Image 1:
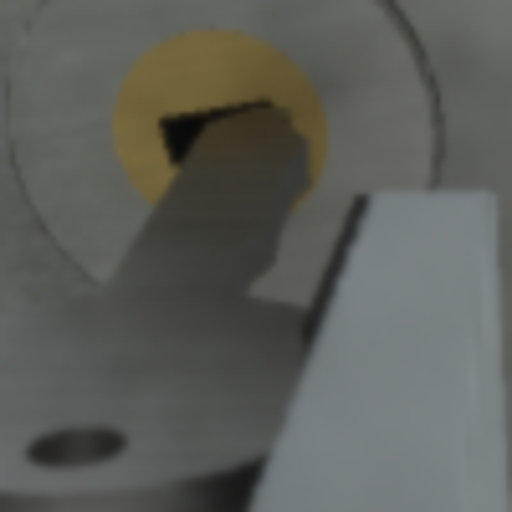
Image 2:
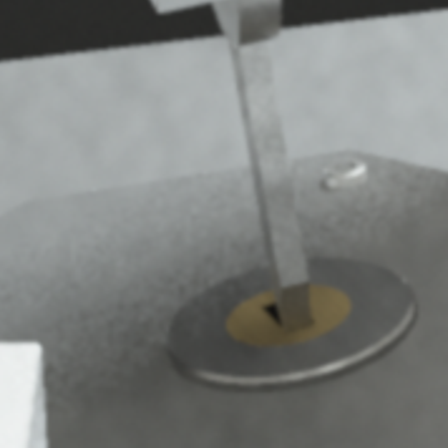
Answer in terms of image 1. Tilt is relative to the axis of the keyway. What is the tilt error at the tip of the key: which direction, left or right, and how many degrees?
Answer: Left, 2°
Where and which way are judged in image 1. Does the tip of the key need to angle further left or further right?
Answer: Further right
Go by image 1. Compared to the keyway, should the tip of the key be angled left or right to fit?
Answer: Right.
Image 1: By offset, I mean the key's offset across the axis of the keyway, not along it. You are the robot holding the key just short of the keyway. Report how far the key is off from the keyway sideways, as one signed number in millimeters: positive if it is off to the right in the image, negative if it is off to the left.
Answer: +3.1 mm
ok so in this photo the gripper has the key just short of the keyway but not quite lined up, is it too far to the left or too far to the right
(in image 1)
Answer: too far to the right
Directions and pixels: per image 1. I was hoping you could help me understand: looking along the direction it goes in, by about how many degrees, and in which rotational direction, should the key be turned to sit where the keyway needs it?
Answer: 10° counterclockwise
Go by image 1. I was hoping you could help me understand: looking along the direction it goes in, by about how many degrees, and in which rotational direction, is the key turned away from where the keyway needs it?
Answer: 10° clockwise
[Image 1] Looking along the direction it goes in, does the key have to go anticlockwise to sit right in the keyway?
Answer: Yes
